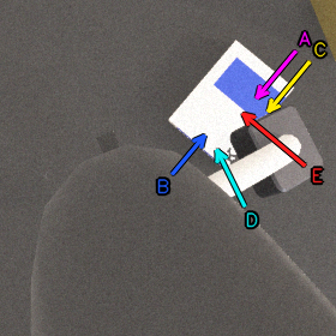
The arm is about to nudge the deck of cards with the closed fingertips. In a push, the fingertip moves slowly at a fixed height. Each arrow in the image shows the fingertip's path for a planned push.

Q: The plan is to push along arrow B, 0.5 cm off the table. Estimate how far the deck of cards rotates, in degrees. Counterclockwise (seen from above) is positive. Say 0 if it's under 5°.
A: 0
